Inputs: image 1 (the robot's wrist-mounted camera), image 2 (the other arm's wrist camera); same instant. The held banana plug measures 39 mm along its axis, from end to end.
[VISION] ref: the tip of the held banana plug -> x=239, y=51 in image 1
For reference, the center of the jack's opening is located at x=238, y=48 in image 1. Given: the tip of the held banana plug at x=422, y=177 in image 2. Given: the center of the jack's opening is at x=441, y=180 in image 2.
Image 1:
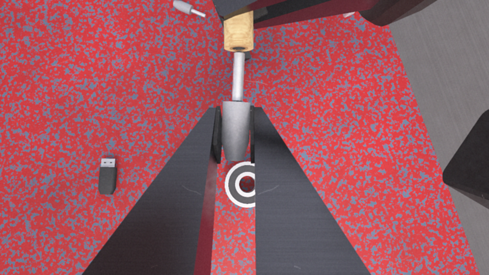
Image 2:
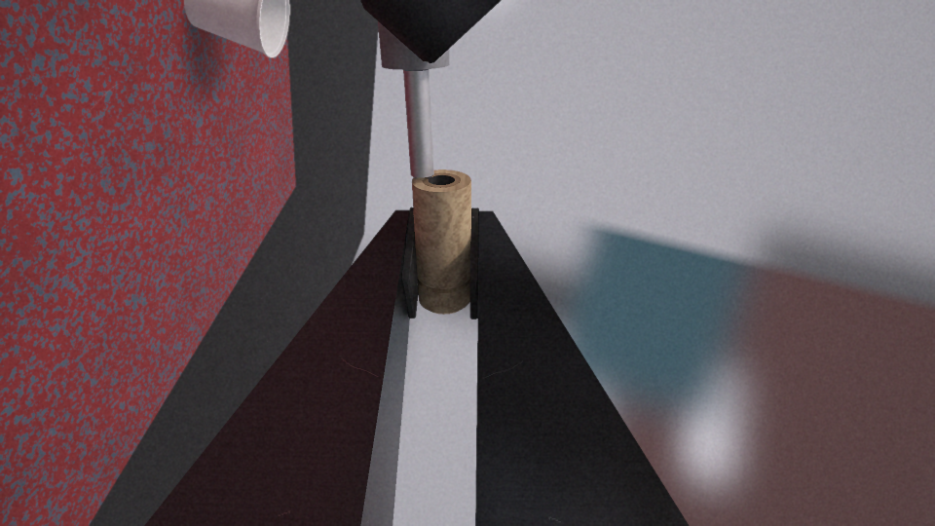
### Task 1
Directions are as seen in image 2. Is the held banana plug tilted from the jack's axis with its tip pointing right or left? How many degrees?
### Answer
right, 0.7°

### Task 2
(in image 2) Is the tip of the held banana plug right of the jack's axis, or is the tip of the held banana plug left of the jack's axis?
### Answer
left

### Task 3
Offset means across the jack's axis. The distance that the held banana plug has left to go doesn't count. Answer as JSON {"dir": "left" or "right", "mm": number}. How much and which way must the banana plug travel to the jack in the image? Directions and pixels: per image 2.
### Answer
{"dir": "right", "mm": 3.2}

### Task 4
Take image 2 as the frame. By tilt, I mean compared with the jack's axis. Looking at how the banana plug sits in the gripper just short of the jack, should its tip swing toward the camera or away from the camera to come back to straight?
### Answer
Its tip should swing 3.6° away from the camera.

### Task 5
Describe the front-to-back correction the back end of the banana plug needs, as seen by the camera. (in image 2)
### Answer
Leaning toward the camera

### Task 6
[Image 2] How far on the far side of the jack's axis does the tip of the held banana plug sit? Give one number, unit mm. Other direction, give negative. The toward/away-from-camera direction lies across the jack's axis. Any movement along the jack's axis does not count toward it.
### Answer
0.3

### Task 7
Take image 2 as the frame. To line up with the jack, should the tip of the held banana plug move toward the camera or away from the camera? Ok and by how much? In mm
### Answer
toward, 0.3 mm
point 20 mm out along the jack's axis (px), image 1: x=239, y=105
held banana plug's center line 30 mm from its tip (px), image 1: x=235, y=134
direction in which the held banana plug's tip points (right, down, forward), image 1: [0.05, -0.99, -0.10]
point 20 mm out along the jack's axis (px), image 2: x=438, y=56
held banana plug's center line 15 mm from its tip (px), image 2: x=417, y=85
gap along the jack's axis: 0.5 mm
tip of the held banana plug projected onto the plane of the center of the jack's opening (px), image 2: x=422, y=180
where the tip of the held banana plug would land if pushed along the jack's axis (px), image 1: x=239, y=50
